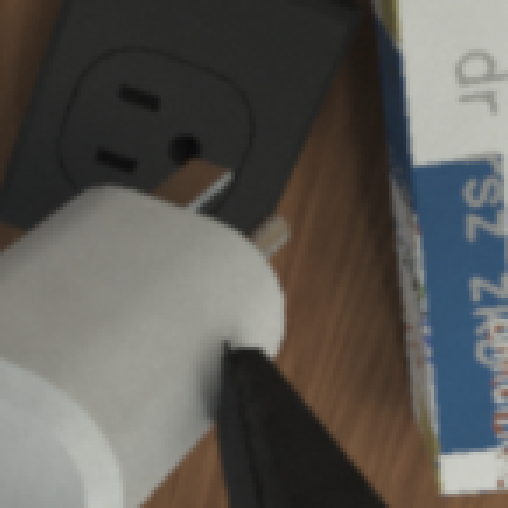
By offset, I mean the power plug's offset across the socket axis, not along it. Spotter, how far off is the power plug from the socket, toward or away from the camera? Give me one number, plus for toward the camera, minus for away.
+1 mm
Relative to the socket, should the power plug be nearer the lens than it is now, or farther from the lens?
Farther
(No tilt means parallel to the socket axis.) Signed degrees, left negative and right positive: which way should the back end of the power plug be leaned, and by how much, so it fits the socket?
+29°
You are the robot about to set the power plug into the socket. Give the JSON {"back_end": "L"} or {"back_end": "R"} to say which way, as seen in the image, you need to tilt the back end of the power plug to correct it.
{"back_end": "R"}
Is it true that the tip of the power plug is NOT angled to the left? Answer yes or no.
yes
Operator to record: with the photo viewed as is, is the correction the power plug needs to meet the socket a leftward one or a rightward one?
Leftward
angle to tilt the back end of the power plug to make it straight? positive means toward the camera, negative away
+11°
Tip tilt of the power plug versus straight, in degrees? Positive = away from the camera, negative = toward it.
-11°
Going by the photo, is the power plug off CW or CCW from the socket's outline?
It's off 15° CCW.
